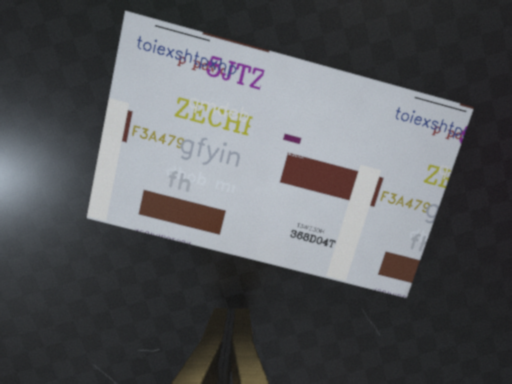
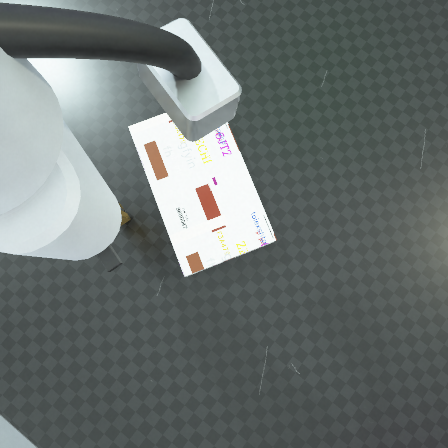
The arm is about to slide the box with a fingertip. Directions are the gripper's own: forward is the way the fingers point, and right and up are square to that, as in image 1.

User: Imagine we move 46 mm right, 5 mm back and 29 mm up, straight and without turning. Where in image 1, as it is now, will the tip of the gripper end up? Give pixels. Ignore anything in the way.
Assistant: (332, 268)

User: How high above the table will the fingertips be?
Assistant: 16 mm

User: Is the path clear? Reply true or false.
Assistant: false

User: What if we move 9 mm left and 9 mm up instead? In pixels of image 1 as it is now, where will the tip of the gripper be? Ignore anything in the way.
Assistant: (212, 304)

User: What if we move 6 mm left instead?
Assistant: (218, 321)

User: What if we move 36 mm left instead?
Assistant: (156, 320)

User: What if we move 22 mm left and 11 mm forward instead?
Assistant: (189, 309)

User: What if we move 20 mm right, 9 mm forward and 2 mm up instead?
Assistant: (271, 308)
